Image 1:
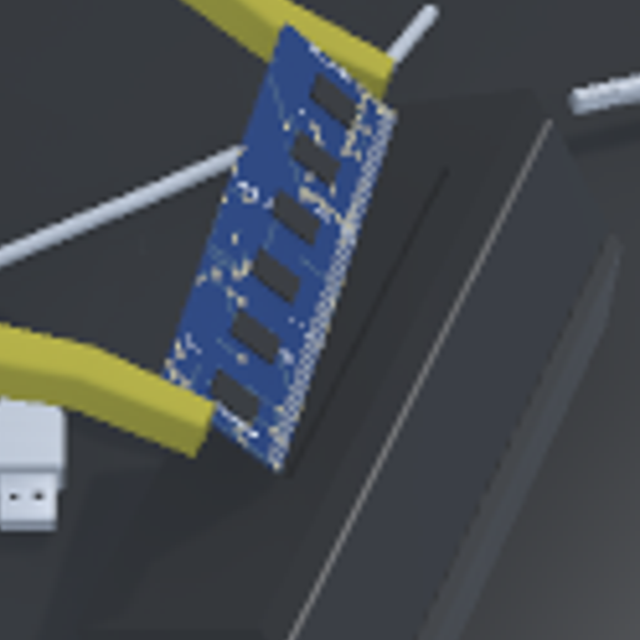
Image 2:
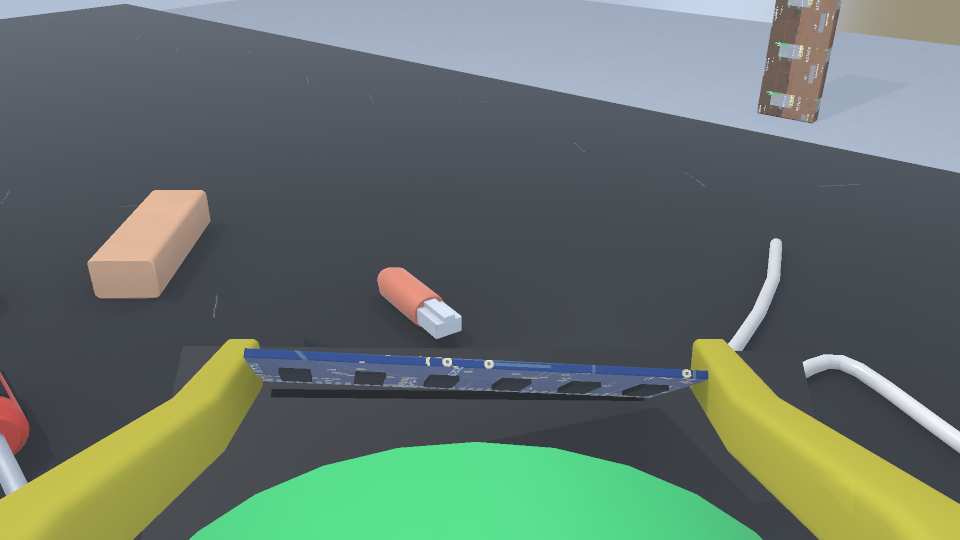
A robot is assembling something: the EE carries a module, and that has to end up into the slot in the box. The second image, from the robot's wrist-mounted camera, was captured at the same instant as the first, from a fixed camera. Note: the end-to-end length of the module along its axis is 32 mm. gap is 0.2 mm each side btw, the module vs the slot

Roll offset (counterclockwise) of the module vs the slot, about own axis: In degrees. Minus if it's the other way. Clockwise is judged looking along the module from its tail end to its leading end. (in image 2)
1

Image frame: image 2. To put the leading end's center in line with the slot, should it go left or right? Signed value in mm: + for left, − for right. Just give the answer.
1

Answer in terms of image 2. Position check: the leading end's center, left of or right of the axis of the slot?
Right

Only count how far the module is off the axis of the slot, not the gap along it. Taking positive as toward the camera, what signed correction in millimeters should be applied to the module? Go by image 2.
-2 mm

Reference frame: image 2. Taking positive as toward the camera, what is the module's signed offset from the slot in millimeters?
+2 mm

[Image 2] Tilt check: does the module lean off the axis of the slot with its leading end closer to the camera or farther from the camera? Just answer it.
Farther

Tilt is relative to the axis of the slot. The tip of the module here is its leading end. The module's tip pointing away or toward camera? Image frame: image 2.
away
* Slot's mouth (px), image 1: (368, 320)
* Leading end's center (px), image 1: (337, 290)
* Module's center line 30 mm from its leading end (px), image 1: (230, 205)
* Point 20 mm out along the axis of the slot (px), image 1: (323, 247)
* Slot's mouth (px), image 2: (457, 394)
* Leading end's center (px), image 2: (462, 386)
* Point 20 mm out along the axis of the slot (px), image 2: (455, 358)
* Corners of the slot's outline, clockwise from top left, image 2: (278, 388), (637, 392), (638, 401), (277, 397)
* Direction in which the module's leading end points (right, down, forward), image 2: [-0.17, 0.26, 0.95]
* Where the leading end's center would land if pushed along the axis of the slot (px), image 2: (462, 402)
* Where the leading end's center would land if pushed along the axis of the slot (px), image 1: (359, 325)

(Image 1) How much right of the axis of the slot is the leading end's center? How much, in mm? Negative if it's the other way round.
-2

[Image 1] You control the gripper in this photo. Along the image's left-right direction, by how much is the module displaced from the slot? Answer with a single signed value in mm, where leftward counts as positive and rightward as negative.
+2 mm
